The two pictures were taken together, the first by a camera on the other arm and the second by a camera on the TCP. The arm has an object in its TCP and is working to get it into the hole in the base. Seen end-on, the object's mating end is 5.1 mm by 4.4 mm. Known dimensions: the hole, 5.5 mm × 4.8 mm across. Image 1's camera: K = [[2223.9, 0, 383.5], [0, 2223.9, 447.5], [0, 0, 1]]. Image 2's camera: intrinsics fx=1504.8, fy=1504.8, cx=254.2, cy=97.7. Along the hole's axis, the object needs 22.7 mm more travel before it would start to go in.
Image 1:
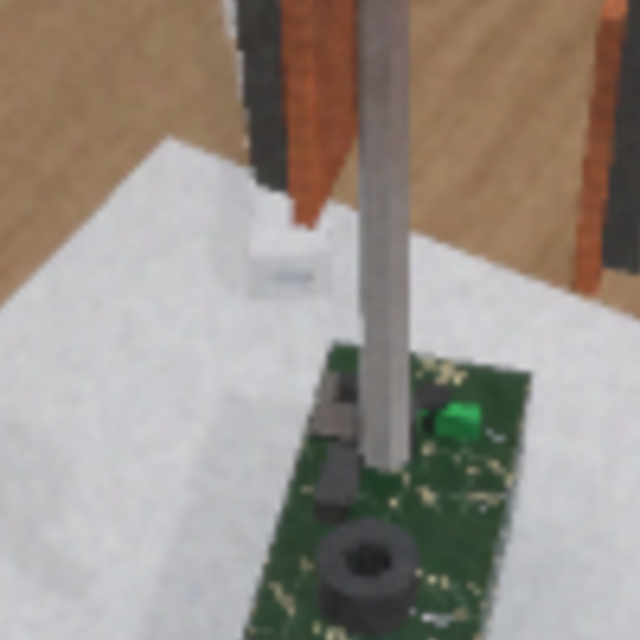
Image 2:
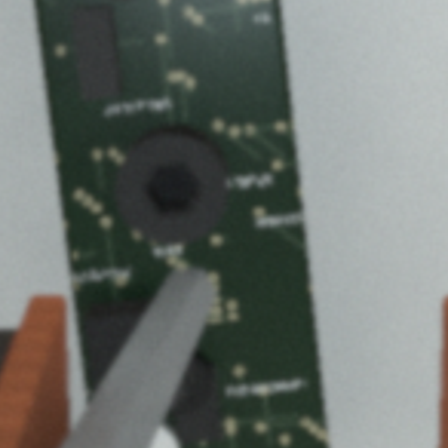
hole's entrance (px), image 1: (368, 558)
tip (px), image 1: (385, 457)
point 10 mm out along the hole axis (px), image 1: (371, 499)
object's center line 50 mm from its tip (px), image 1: (382, 43)
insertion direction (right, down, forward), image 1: [-0.04, 0.68, 0.73]
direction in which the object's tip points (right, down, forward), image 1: [0.01, 0.74, 0.67]
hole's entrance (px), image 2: (171, 190)
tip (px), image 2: (188, 292)
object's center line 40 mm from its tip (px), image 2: (122, 418)
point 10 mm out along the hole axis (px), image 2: (166, 210)
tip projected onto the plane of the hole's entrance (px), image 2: (197, 234)
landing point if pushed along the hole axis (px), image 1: (378, 594)
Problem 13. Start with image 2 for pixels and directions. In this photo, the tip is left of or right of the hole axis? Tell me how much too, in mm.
right, 2.6 mm
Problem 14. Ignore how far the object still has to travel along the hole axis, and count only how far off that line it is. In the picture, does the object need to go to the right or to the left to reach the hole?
It needs to go to the left.
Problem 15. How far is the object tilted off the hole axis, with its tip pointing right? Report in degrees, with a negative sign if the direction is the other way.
4
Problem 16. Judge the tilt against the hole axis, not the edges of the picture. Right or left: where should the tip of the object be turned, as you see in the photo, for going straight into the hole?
left
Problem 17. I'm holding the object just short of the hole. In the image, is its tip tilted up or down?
Down
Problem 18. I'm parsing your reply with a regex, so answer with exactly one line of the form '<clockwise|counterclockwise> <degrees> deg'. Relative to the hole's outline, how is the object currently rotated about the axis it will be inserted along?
clockwise 6 deg
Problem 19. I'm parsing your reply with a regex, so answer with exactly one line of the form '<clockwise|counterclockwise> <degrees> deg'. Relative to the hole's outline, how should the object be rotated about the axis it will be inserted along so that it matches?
counterclockwise 6 deg
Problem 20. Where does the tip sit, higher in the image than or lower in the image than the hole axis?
lower
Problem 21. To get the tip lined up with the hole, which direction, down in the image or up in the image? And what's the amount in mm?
up, 4.7 mm
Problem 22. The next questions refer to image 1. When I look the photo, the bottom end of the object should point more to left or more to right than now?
left
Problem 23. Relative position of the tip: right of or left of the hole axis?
right
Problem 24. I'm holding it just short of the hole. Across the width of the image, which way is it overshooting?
To the right.
